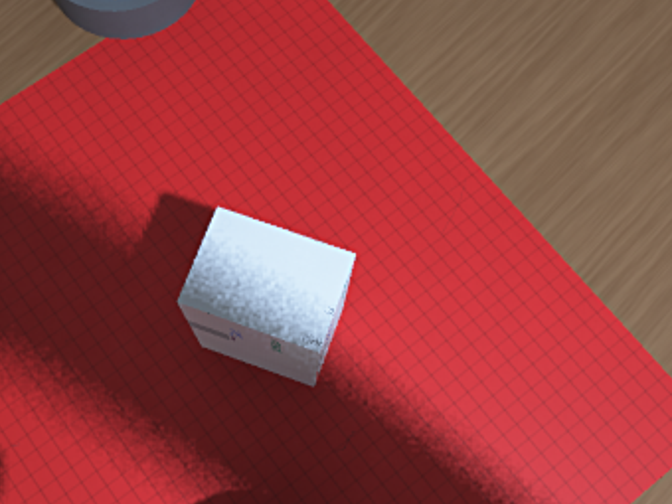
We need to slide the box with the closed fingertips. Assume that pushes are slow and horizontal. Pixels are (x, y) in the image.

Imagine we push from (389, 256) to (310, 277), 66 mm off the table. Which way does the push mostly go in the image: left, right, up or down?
left

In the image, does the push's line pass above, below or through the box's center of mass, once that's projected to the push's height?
Through it

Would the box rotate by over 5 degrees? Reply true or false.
false
